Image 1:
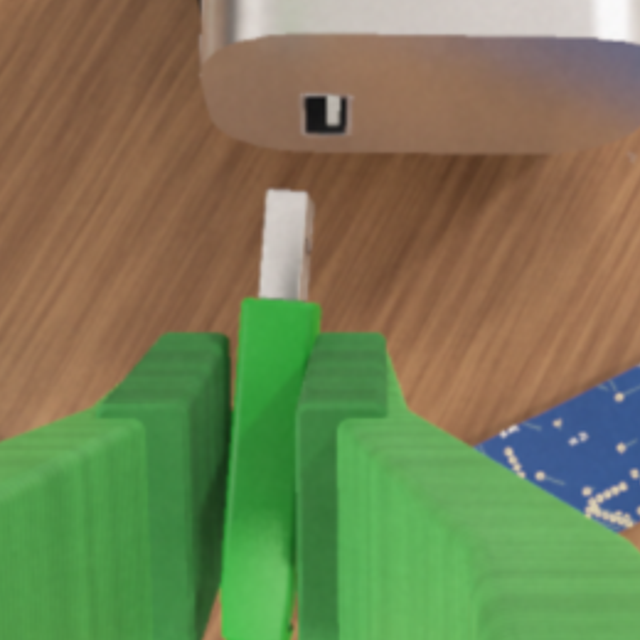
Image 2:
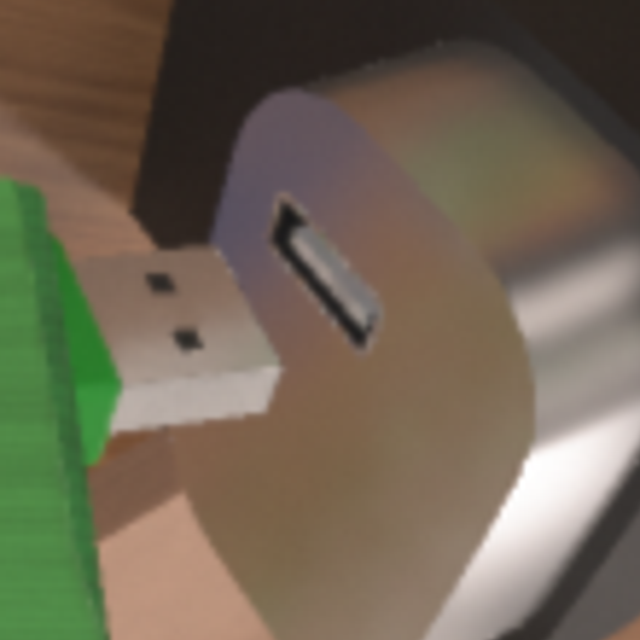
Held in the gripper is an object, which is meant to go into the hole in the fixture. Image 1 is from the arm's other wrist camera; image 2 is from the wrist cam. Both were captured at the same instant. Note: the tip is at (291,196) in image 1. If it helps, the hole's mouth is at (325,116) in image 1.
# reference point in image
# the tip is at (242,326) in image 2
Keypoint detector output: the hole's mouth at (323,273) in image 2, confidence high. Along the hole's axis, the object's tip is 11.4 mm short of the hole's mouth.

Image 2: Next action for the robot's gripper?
Tilt the object's rear end 12.4° toward the bottom of the picture and 3.5° to the near side, pivoting on its tip. Twist it 2.4° clockwise, as seen from its rear end. Shift the object 2 mm toward the top of the picture and 6 mm to the far side. Then push it straight in.
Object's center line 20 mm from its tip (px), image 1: (278,371)
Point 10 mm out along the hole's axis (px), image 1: (325,196)
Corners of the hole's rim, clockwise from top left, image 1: (303,95), (347,96), (346,134), (305,134)
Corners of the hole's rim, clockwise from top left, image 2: (283,195), (380,307), (362,353), (269,241)
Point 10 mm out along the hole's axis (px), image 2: (214,313)
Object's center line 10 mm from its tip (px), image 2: (106,342)
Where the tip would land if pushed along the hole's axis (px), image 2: (369,277)
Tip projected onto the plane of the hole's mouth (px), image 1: (292,102)
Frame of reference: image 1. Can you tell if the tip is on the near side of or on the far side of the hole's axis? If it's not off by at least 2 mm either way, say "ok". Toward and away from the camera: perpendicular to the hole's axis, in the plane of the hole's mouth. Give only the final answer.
Near side
